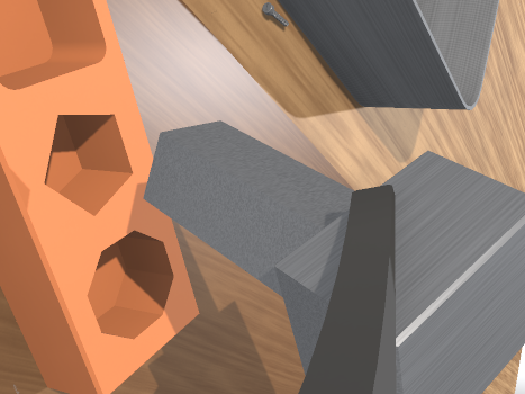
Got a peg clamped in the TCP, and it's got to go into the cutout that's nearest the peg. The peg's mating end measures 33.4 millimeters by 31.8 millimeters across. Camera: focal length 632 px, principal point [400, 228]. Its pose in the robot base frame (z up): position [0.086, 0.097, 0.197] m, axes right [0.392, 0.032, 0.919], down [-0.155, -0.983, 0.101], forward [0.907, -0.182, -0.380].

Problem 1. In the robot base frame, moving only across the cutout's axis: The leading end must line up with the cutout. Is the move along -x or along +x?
-x
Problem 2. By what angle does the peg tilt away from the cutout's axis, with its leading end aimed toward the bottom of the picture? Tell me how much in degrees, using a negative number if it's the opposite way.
-18
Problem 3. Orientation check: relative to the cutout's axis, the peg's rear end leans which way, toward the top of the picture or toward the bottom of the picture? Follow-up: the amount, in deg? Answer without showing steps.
down, 18°
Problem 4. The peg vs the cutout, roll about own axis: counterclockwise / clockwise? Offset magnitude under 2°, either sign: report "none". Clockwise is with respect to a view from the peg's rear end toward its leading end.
counterclockwise
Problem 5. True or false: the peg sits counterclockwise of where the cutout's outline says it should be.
True.
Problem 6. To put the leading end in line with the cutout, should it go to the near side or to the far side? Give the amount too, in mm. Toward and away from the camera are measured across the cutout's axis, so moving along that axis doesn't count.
near side, 8.2 mm
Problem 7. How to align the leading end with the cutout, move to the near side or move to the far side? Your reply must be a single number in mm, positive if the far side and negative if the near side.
-8.2
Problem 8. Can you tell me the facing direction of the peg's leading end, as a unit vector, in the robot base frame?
[0.24, 0.28, -0.93]
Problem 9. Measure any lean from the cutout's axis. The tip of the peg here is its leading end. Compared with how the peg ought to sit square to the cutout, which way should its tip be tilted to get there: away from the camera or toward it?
Toward it
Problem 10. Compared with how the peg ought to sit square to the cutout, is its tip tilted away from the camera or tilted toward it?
Away from the camera
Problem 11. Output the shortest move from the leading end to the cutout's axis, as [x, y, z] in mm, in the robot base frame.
[-8.1, 0.7, 0.0]
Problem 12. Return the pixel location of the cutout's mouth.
[90, 160]
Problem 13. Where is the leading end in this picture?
[190, 168]
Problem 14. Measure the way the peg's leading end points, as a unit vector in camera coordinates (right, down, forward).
[-0.75, -0.41, 0.52]
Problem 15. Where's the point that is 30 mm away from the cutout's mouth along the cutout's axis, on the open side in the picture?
[163, 166]
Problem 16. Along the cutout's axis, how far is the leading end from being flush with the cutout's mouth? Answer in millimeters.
32.9 mm
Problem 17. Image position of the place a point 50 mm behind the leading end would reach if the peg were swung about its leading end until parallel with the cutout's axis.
[330, 179]
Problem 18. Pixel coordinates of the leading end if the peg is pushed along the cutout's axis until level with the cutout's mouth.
[111, 161]
